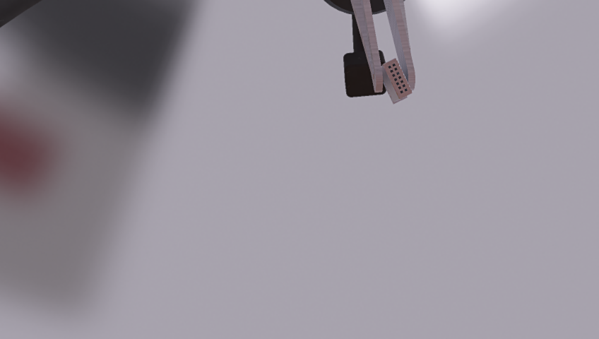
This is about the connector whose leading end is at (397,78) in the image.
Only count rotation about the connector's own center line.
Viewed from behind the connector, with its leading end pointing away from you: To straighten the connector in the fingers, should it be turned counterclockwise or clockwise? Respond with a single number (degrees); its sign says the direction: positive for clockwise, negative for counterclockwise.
-23
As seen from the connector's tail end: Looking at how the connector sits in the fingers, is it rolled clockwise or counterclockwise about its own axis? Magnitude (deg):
clockwise, 23 deg
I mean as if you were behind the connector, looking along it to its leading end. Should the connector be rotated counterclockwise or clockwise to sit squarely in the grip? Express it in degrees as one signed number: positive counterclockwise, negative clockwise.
23
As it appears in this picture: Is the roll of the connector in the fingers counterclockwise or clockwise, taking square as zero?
counterclockwise
